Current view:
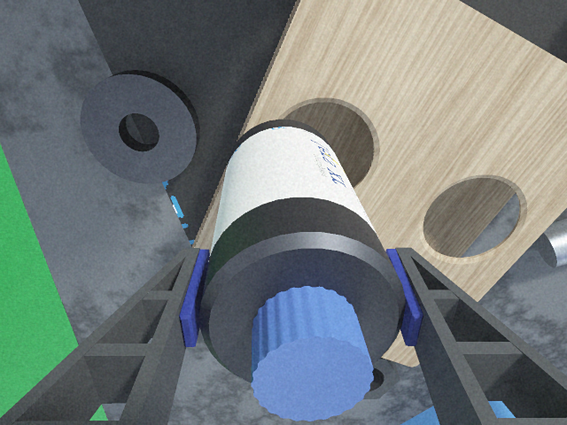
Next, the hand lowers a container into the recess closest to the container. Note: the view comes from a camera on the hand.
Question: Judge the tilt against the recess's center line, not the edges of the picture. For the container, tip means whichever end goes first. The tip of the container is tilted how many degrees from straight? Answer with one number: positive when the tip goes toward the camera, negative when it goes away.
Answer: -2°
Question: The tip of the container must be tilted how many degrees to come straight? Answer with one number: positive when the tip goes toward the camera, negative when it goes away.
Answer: +2°
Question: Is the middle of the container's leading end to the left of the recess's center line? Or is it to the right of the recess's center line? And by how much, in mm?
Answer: 16 mm left
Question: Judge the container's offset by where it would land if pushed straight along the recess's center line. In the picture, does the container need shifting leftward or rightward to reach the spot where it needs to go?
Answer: It needs shifting rightward.
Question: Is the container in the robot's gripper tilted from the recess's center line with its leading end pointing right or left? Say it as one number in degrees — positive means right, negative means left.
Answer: -4
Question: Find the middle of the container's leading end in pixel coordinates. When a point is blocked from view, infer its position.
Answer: (281, 171)
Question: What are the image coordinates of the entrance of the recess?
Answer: (321, 155)
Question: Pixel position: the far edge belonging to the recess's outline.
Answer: (325, 201)
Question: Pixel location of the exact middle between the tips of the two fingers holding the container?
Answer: (297, 262)
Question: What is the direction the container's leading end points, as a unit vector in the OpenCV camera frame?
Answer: [-0.07, -0.45, 0.89]
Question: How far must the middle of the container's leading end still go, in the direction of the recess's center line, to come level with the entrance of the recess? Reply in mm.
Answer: 14 mm
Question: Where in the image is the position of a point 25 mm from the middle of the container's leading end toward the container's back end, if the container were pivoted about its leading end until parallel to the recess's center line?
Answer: (281, 204)
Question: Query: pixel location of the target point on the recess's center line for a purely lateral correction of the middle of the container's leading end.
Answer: (324, 170)
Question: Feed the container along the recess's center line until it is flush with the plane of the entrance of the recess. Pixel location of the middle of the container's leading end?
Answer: (282, 156)
